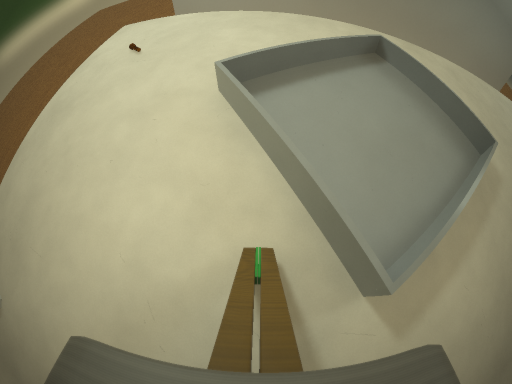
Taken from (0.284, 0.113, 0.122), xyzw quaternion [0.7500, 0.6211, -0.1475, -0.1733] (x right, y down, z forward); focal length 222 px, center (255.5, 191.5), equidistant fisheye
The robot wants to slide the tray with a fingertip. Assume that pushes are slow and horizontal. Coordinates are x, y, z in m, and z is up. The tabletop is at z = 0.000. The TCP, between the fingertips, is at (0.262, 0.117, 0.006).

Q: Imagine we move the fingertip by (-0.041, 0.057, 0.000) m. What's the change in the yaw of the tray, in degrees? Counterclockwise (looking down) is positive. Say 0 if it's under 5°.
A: 0
